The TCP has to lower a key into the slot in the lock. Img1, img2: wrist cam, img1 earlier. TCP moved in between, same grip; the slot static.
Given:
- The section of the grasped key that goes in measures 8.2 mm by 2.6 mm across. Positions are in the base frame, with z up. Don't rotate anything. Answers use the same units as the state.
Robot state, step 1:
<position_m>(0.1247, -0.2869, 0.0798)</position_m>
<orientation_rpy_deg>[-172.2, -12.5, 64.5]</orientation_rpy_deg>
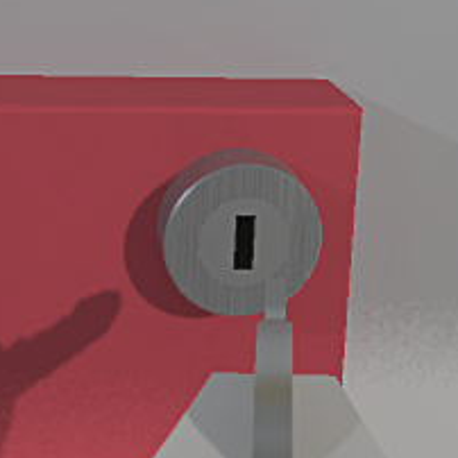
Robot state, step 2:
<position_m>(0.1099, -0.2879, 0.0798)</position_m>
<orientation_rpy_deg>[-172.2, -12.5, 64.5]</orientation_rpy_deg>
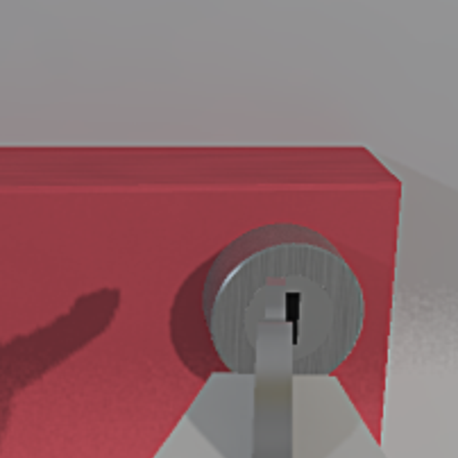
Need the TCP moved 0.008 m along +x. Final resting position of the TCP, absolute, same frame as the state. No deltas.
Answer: (0.1179, -0.2879, 0.0798)

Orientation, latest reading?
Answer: [-172.2, -12.5, 64.5]
